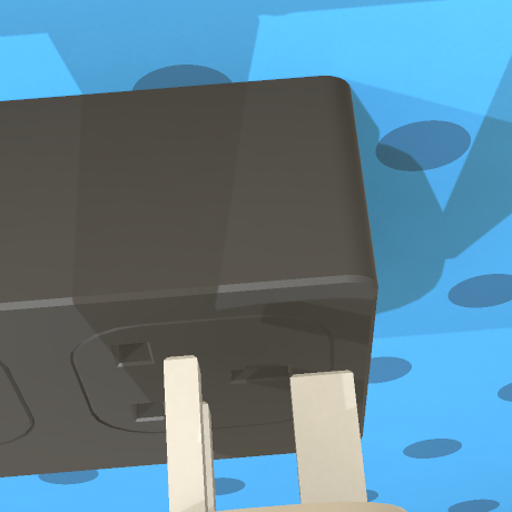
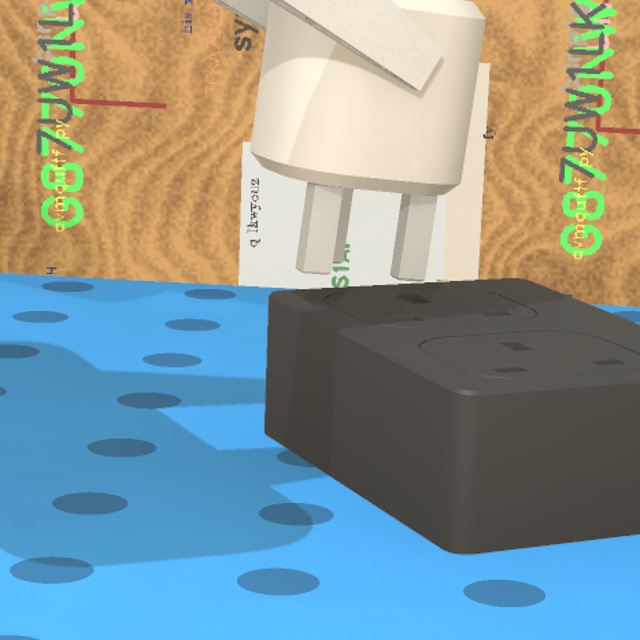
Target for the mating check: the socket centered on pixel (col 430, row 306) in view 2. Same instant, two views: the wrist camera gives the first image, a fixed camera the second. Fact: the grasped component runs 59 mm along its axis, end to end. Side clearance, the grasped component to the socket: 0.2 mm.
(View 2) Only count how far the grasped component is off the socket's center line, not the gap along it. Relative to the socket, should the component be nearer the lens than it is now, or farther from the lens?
Farther

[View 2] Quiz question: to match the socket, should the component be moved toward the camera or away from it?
Away from it

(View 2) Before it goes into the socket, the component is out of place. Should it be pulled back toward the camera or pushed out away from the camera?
Pushed out

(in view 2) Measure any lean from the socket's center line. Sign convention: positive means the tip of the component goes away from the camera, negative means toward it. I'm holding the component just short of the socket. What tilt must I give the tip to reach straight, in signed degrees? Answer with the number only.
3

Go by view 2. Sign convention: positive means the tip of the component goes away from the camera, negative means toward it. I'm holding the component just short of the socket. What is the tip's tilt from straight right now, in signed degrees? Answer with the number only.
-3

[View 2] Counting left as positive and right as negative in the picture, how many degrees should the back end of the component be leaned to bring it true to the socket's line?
6°

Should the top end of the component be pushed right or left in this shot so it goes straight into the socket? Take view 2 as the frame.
Left.

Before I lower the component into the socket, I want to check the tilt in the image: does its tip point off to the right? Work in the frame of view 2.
No

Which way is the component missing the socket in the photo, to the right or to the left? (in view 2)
It's missing it to the left.

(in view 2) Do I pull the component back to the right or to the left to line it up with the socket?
right

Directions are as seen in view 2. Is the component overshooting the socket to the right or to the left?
left
